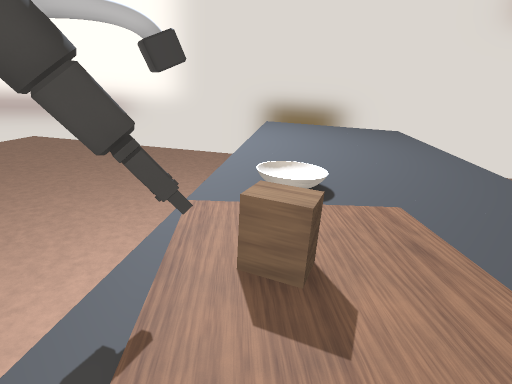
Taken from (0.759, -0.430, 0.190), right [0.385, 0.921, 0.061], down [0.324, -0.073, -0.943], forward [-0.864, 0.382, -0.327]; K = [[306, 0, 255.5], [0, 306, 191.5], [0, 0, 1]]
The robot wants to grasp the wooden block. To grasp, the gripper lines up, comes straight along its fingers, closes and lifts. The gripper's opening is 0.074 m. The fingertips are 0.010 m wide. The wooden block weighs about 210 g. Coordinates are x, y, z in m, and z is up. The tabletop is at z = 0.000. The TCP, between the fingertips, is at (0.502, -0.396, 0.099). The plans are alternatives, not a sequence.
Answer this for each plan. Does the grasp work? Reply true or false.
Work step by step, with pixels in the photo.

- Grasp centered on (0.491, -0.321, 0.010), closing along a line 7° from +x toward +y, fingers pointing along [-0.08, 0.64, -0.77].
Open fingertips: (229, 245) and (261, 279)
Their height above the table: 0.010 m
Way in: clear.
The fingers overlap it by 0.016 m from their tips.
They meet a corner or a slope.
That's too steep for friction to hold.
Answer: false

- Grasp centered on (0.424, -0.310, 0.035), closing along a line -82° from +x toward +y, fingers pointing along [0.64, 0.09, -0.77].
Open fingertips: (207, 219) and (259, 210)
Their height above the table: 0.035 m
Way in: clear.
Between the pads: nothing. They close 0.034 m to the side of it.
Answer: false
